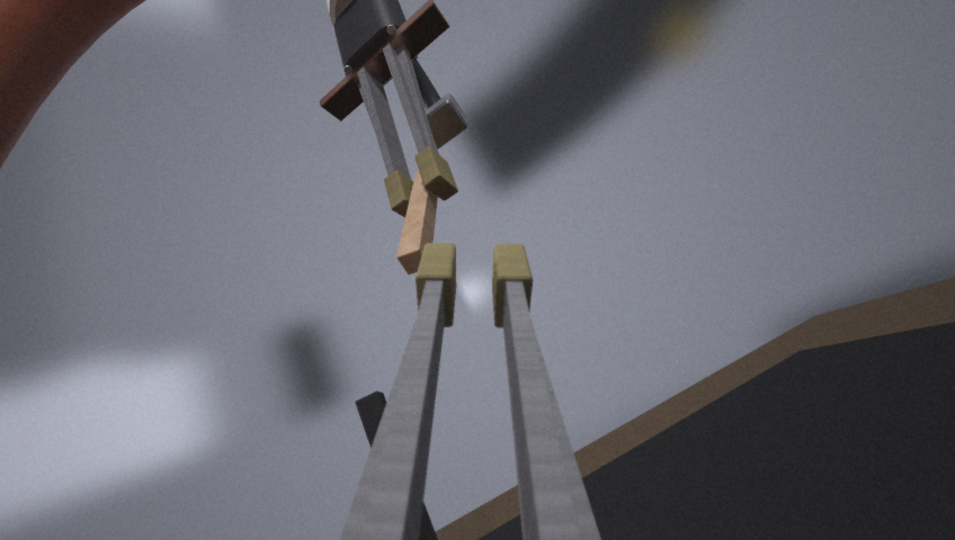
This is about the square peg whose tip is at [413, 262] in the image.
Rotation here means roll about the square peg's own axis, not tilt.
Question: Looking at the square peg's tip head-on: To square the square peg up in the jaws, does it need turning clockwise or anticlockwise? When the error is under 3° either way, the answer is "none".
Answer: Anticlockwise
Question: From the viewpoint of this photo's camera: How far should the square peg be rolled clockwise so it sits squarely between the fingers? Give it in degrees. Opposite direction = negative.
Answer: -14
